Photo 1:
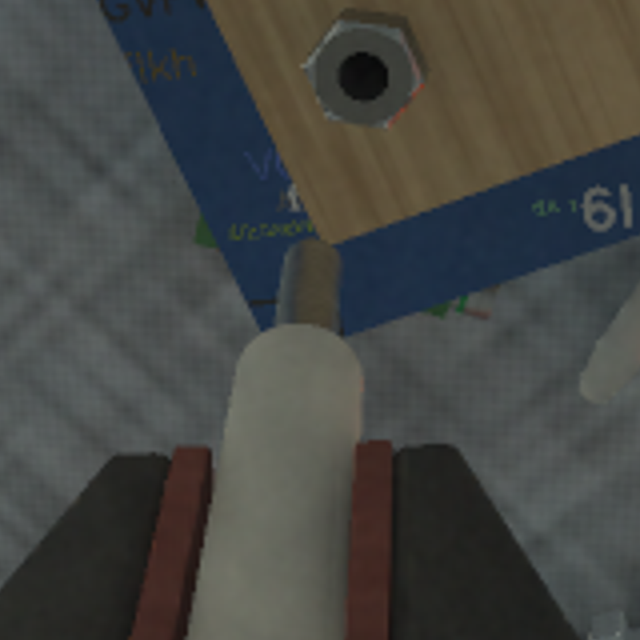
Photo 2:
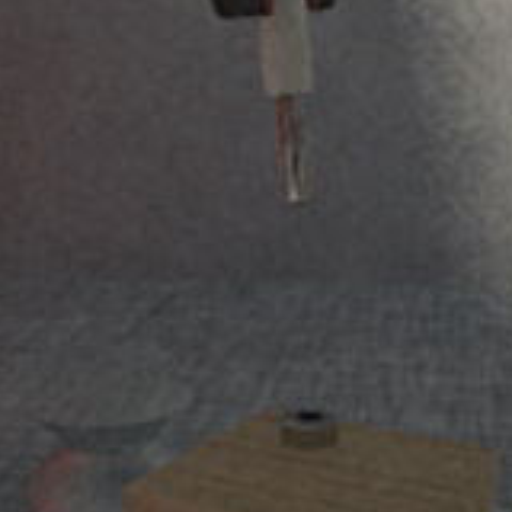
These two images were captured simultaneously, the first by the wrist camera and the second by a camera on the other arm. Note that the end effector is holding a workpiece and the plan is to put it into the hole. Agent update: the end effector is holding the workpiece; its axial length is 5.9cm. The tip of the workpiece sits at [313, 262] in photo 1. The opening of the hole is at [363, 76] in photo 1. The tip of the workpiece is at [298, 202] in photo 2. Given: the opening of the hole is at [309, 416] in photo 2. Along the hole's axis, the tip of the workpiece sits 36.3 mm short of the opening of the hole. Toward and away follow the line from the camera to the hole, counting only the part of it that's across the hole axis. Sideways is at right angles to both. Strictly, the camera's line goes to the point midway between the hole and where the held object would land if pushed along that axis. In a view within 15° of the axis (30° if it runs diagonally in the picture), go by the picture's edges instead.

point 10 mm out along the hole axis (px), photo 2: [310, 360]
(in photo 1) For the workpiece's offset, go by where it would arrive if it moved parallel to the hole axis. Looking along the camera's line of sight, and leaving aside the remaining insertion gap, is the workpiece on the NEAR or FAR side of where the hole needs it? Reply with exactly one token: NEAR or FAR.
FAR
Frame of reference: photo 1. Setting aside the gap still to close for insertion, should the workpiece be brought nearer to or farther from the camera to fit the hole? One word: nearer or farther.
nearer
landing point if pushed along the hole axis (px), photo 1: [380, 92]
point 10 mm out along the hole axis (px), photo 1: [346, 114]
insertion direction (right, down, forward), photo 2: [0.01, 0.97, 0.24]
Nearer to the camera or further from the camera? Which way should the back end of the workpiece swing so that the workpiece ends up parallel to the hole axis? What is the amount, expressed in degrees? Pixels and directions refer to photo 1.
3 degrees further
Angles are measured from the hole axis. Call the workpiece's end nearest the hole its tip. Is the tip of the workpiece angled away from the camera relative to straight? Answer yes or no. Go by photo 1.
yes
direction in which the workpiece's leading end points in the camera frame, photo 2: [0.10, 0.95, 0.31]
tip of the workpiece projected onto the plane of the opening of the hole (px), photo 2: [297, 416]
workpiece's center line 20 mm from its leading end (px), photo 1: [297, 397]
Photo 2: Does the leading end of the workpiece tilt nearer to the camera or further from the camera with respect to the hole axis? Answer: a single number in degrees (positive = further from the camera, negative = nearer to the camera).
5
